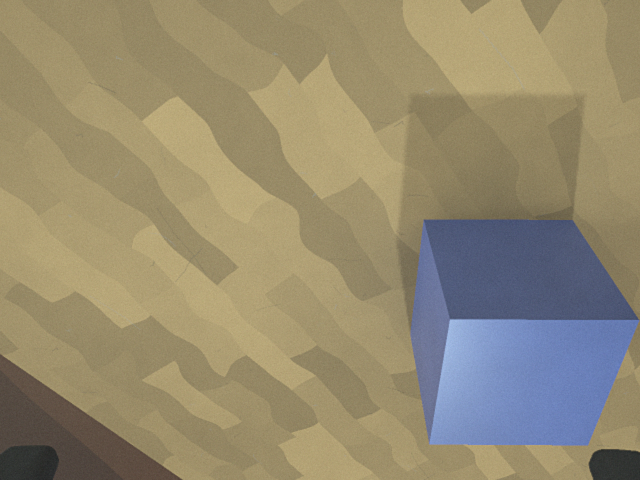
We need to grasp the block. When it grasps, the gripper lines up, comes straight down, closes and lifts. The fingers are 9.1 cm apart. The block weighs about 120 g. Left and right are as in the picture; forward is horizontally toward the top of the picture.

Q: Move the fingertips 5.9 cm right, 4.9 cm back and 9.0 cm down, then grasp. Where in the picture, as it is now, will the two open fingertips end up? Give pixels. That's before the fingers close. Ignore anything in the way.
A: (362, 320) and (626, 321)

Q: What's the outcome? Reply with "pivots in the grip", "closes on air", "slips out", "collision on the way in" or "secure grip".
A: secure grip

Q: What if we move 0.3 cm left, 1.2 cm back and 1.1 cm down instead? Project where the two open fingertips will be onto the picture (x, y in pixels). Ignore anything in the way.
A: (80, 442) and (538, 445)
